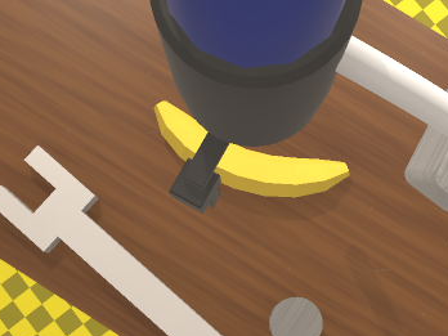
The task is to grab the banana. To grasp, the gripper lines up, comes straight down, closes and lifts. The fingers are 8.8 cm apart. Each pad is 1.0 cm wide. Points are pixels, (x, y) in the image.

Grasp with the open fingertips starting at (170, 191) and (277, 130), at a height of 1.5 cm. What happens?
It slips out of the fingers as they lift.
